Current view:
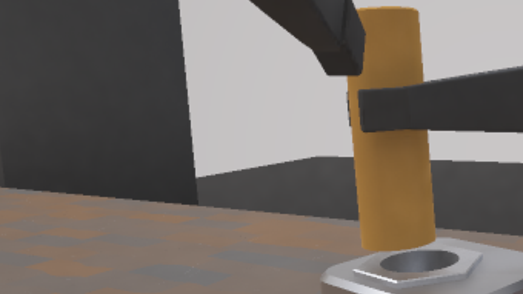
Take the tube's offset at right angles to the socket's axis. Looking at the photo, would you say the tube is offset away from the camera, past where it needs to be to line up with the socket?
Yes
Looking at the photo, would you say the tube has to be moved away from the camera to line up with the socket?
No
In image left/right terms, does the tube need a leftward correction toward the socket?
No
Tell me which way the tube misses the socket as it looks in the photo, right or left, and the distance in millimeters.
Left, 6.1 millimeters
